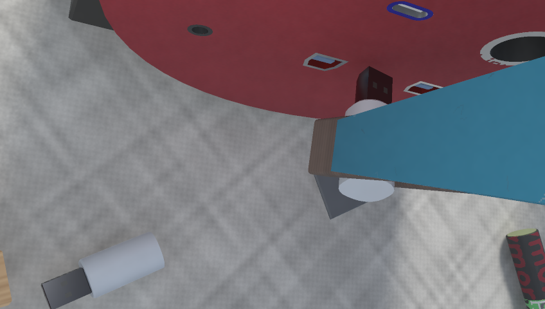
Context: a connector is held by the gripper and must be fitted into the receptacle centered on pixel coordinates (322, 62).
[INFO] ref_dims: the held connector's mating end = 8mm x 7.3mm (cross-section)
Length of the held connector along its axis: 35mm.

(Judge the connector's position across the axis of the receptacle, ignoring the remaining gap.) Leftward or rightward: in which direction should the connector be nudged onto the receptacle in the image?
Leftward

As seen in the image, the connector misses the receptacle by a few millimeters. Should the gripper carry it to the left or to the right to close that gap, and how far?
To the left, 13.9 mm

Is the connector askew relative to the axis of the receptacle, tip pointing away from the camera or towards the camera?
Away

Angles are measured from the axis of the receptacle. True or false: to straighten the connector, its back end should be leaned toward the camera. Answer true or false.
false

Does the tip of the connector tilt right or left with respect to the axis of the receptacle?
Right

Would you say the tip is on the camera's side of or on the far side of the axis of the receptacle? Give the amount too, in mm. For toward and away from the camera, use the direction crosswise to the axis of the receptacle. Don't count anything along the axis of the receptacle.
Camera's side, 0.2 mm

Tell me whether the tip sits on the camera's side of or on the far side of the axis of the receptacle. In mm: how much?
Camera's side, 0.2 mm

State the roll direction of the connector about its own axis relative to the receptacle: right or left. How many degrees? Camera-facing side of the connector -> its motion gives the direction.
0.0°
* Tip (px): (372, 77)
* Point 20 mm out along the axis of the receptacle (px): (319, 131)
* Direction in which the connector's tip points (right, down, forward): [0.14, -0.86, 0.50]
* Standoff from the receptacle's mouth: 4.3 mm
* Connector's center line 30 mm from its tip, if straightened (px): (370, 185)
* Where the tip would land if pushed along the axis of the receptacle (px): (373, 63)
